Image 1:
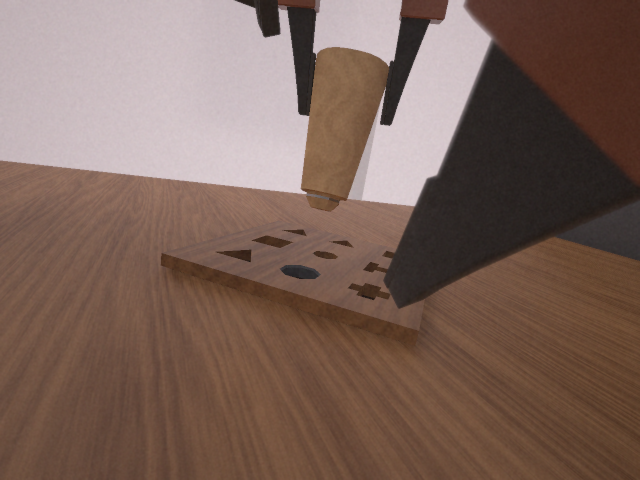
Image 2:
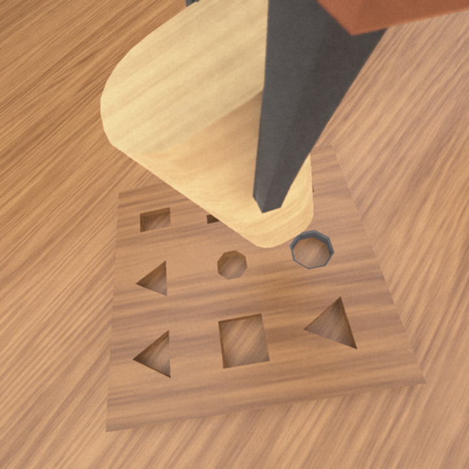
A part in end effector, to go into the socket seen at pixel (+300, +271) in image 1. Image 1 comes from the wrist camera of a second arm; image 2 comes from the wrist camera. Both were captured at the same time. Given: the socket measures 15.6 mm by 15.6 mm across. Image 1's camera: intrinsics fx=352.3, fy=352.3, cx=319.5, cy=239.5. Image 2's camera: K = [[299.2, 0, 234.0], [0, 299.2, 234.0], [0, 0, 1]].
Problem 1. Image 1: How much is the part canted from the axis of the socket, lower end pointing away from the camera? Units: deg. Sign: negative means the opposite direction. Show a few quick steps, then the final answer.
If it were straight, the part would be seen about 81° from end-on
It's seen about 93° from end-on
Its back end leans 93 - 81 = 12° away from the camera, so its lower end points toward the camera
Final answer: -12
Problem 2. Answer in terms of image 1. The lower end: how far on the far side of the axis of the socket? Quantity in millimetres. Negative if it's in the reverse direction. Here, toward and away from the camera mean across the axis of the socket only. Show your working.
Image 1: lower end at [320, 209], socket at [300, 271]
Image 2: lower end at [280, 222], socket at [311, 248]
Let g be the gap along the axis, d the offset away from image 1's camera, and s the offset to the right in image 1
s ≈ 4.6 mm
In image 1 it looks 29.6 mm out along the axis: 0.94 g + 0.33 d - 0.01 s = 29.6
In image 2 it looks -11.7 mm across the axis (right is positive): -0.76 d - 0.65 s = -11.7
Solving: g = 27.5 mm, d = 11.5 mm
Final answer: 11.5
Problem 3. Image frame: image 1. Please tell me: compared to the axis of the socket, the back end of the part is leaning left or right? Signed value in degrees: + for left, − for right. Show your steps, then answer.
Lower end at [320, 209]
50 mm back along its center line: [345, 101]
If it were straight, that would be at [339, 94]
The difference has a component of 7.2 px right
At about 2.27 px/mm, that's 7.2 / 2.27 = 3.2 mm
Its back end leans asin(3.2 / 50) = 4° that way, so its lower end points left
Final answer: -4
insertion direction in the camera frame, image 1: [-0.16, 0.96, 0.24]
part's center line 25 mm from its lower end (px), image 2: [258, 184]
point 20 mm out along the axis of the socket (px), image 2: [314, 226]
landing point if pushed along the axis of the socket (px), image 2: [282, 253]
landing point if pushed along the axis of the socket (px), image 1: [311, 265]
